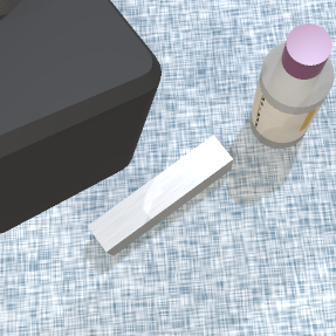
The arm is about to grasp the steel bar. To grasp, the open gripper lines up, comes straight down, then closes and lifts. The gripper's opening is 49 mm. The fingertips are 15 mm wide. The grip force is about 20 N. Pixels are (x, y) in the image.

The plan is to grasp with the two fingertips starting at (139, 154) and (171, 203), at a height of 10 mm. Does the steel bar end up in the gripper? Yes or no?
No
